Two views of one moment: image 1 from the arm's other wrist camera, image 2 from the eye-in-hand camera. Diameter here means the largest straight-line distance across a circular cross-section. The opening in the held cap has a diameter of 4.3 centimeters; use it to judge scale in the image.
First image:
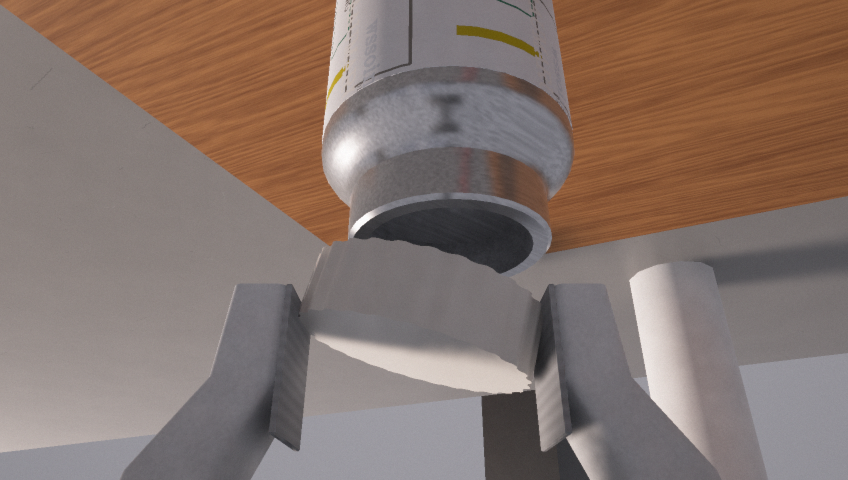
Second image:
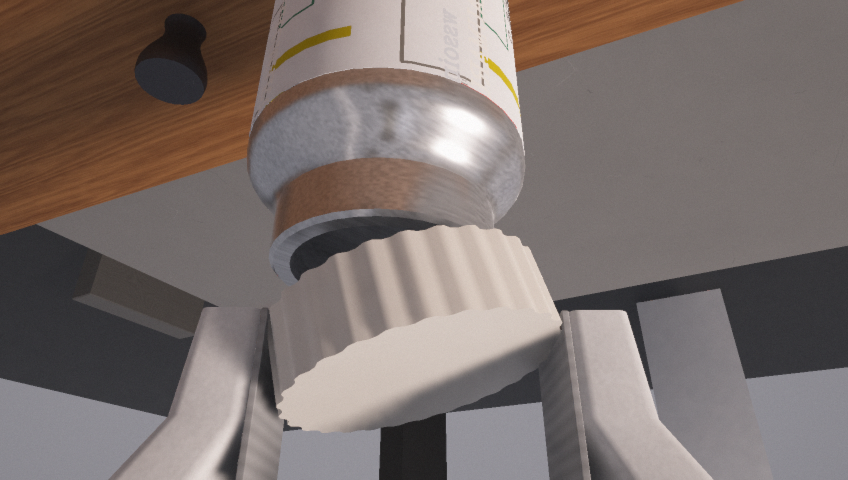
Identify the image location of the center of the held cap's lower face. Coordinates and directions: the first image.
[429, 291]

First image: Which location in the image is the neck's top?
[449, 249]

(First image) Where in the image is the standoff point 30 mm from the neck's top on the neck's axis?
[453, 395]

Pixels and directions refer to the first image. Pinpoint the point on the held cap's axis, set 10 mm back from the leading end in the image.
[416, 337]

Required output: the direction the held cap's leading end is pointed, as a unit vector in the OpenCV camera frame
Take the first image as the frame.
[0.27, -0.87, 0.41]

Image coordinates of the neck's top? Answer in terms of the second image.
[383, 272]

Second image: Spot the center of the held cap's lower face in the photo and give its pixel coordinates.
[404, 305]

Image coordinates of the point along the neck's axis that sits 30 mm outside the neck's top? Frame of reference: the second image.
[376, 438]

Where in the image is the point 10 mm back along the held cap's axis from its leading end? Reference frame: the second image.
[419, 357]

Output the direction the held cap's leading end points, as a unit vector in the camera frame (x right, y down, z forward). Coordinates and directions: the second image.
[-0.26, -0.81, 0.53]

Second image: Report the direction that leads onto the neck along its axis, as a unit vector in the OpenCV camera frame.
[0.00, -0.87, 0.50]

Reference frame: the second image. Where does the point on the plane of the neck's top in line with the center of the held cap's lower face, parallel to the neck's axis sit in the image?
[405, 264]

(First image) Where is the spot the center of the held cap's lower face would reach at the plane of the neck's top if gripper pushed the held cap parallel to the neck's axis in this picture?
[428, 256]

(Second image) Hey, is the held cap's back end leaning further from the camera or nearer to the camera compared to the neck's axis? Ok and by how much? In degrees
4° nearer

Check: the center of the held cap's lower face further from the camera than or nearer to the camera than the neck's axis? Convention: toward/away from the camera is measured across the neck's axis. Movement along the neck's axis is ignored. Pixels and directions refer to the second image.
nearer

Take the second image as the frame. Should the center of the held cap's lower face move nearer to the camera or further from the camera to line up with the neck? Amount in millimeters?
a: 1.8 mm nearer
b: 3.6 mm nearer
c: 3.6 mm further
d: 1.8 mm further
c

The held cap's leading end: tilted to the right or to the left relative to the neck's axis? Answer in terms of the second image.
left
